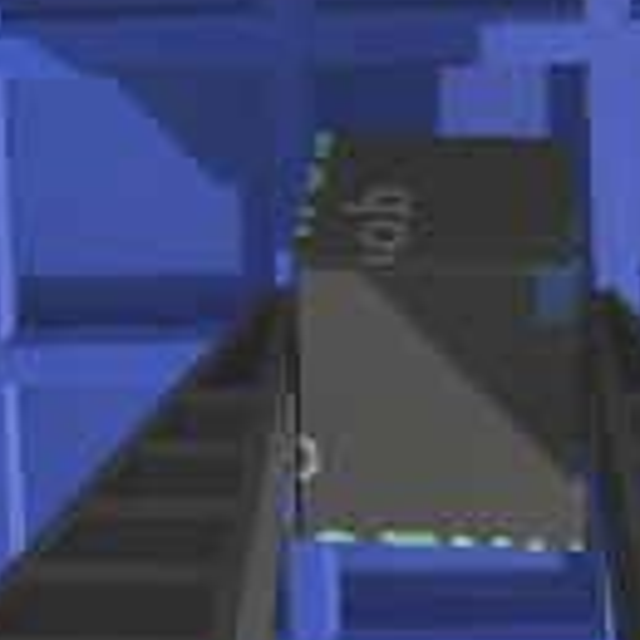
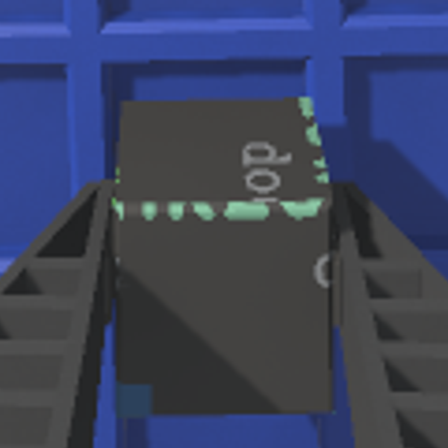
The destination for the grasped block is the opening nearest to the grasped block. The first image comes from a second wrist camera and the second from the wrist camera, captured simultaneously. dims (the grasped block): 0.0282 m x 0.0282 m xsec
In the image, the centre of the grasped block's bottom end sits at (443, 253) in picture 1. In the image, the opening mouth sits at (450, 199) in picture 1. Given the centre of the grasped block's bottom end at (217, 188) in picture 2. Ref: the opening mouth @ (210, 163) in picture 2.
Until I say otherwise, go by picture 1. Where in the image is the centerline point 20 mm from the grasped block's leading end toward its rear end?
(438, 377)
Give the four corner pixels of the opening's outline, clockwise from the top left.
(315, 74), (577, 68), (586, 324), (325, 330)
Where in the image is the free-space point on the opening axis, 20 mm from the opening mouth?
(453, 311)
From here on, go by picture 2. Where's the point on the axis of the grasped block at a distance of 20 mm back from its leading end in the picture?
(223, 287)
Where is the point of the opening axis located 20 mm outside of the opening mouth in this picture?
(210, 254)
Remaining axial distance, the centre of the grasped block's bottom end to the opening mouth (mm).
7.9 mm
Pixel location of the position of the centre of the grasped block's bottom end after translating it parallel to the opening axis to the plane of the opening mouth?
(216, 155)
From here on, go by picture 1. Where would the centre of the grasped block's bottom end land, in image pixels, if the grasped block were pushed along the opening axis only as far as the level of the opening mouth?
(442, 211)
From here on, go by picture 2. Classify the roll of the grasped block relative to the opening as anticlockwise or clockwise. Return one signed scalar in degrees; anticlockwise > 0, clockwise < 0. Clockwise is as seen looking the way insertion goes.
-1
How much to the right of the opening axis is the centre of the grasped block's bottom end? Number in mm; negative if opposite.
1.0
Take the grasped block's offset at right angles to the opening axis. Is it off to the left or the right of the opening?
right
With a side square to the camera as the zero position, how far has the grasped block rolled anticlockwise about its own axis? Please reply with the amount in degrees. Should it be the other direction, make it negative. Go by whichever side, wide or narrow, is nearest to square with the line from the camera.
-3
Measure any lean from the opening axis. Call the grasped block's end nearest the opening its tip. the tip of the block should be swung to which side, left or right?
right
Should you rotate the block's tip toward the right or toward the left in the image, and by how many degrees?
Toward the right, 2°
